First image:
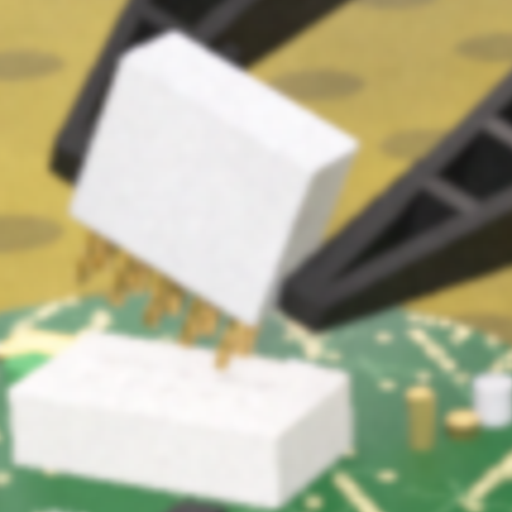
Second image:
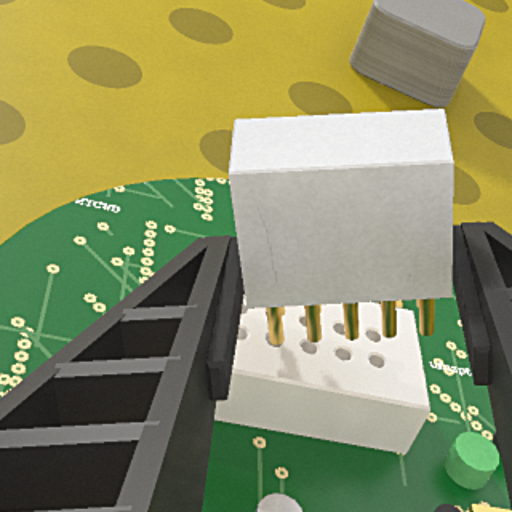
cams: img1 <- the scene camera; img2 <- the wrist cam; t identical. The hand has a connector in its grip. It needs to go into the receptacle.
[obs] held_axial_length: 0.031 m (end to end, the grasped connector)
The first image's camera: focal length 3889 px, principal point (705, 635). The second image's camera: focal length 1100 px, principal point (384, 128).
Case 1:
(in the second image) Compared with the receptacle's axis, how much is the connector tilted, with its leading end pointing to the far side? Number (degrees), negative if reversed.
10

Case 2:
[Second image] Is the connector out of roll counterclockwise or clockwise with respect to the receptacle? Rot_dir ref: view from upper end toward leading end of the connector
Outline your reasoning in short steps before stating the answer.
Across its leading end, its midline runs from (270, 326) to (432, 317)
Matched to the receptacle, that would run from (270, 328) to (431, 314)
So it's rolled about 3° clockwise
=> Clockwise

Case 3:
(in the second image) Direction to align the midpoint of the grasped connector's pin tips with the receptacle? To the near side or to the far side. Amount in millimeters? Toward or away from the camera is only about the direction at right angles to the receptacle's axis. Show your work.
The second image: leading end at (351, 321), receptacle at (309, 333)
The first image: leading end at (160, 317), receptacle at (180, 380)
Let g be the gap along the axis, d the offset away from the second image's camera, and s the offset to the right in the second image
s ≈ 4.7 mm
In the second image it looks 3.9 mm out along the axis: 0.76 g + 0.65 d - 0.01 s = 3.9
In the first image it looks 7.6 mm out along the axis: 0.93 g - 0.24 d + 0.29 s = 7.6
Solving: g = 6.4 mm, d = -1.4 mm
=> Far side, 1.4 mm

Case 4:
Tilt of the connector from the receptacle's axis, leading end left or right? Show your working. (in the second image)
Leading end at (351, 321)
30 mm back along its center line: (340, 145)
If it were straight, that would be at (435, 151)
The difference has a component of 86.9 px left
At about 8.14 px/mm, that's 86.9 / 8.14 = 10.7 mm
Its upper end leans asin(10.7 / 30) = 21° that way, so its leading end points right
=> Right

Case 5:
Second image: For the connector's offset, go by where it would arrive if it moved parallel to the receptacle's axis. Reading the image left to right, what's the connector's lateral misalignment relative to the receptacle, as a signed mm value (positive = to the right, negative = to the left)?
+4.7 mm

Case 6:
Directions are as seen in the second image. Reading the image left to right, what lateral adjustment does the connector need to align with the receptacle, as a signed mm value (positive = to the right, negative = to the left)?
-4.7 mm

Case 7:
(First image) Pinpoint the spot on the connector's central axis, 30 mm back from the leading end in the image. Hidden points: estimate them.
(239, 106)

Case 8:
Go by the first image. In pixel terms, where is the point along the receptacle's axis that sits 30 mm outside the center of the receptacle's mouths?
(167, 140)

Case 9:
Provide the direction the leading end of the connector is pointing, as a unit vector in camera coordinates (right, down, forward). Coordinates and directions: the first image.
[-0.38, 0.77, 0.51]

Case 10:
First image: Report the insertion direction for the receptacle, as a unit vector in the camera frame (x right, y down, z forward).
[-0.01, 0.90, 0.44]

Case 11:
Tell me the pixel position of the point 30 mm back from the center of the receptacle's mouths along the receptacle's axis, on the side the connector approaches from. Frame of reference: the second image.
(385, 169)

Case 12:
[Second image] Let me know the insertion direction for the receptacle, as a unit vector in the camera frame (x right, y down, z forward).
[-0.36, 0.79, 0.49]

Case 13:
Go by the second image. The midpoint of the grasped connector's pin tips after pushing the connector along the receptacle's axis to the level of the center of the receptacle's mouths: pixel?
(336, 353)

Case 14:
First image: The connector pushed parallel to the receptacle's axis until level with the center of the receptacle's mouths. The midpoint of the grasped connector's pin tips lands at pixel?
(163, 366)

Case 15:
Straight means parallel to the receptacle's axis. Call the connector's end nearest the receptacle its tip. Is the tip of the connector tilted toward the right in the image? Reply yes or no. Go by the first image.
no
